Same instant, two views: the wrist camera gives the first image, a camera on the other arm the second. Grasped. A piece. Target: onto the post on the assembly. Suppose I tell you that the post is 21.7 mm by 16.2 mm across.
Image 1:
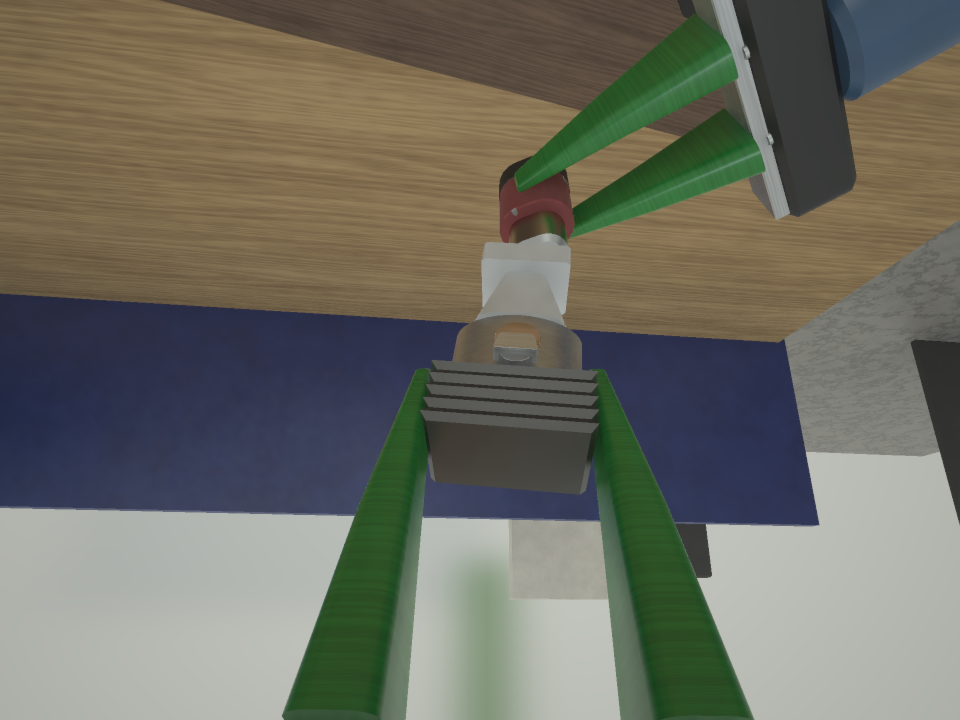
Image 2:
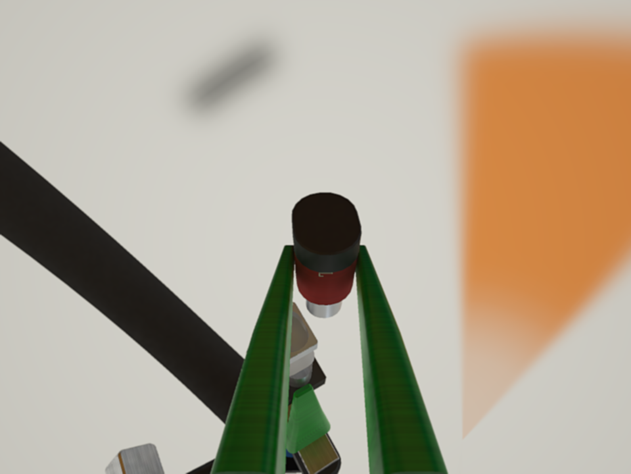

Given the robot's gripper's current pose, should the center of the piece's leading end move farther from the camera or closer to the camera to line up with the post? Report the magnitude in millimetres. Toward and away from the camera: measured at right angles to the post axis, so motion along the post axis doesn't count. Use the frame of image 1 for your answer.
farther, 16.0 mm

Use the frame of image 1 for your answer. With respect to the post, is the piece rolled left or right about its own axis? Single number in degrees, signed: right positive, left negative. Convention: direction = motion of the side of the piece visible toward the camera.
23

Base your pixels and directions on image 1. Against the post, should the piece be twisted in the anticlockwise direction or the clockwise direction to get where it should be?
anticlockwise

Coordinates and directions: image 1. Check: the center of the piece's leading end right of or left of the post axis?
left

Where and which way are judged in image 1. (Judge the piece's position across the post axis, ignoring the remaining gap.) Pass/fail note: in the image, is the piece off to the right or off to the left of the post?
Off to the left

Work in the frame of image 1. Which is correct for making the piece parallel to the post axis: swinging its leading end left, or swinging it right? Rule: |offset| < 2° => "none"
left

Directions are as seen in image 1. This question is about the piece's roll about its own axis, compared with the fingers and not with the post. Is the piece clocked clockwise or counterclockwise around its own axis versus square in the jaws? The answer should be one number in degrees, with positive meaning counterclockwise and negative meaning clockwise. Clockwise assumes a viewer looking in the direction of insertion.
0

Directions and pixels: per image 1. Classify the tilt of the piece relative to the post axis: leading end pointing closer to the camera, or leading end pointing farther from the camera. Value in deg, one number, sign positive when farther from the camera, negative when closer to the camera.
-1

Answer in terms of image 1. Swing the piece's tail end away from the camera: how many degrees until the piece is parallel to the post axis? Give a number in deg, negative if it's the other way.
-1

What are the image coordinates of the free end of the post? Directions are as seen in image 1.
(539, 258)

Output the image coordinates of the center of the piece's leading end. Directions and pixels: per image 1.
(526, 270)

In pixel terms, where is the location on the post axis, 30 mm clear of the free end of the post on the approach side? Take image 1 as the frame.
(543, 313)

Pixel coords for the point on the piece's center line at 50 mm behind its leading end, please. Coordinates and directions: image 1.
(513, 394)

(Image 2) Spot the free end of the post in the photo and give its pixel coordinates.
(322, 298)

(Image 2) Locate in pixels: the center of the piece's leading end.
(288, 330)

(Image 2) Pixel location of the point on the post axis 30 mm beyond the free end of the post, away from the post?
(321, 328)

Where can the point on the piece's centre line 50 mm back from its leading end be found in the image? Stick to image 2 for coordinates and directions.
(290, 359)

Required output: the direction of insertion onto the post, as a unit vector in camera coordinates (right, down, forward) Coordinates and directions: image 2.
[0.01, -0.61, -0.79]

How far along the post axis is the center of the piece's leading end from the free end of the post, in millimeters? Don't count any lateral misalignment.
27.2 mm

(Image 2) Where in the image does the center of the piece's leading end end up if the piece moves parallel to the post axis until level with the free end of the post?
(286, 303)

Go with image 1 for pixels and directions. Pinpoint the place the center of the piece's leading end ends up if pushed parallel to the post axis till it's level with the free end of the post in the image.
(523, 221)
